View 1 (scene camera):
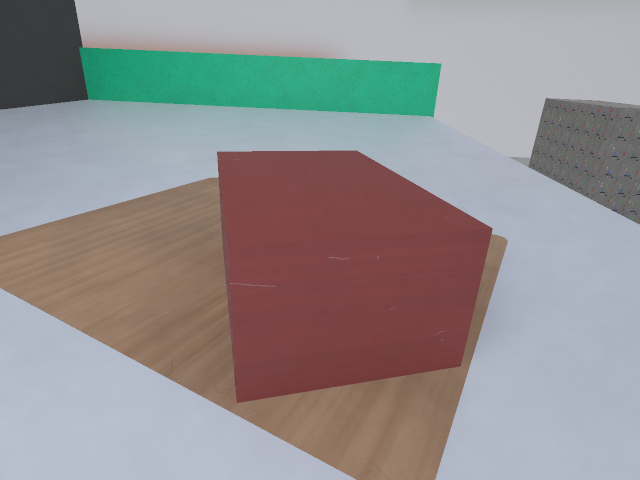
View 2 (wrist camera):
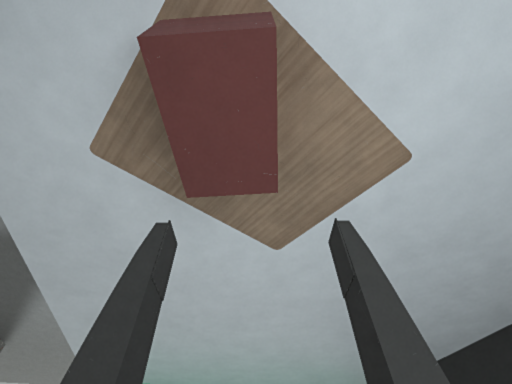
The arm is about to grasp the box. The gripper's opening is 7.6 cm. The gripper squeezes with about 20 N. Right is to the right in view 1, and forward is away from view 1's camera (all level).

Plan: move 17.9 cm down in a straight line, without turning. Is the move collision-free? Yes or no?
No
